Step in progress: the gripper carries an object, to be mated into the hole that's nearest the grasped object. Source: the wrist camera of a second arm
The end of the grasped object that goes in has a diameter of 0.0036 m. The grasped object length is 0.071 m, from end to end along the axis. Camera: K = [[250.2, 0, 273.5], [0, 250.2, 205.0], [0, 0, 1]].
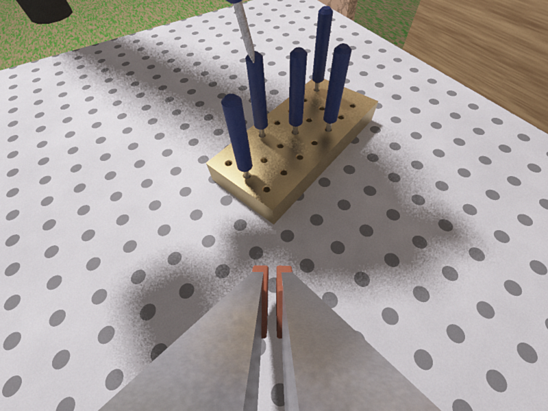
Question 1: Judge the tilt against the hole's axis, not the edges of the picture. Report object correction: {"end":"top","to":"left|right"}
{"end":"top","to":"right"}
